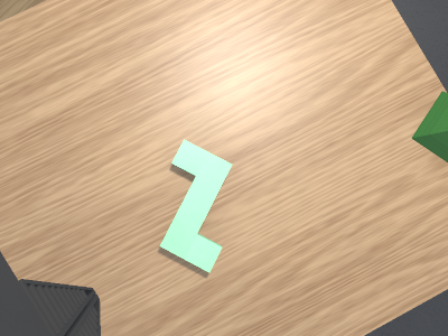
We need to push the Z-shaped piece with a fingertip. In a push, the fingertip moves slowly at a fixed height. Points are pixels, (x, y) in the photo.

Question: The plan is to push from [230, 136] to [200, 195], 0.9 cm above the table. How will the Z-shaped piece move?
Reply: It slides along with almost no turn.
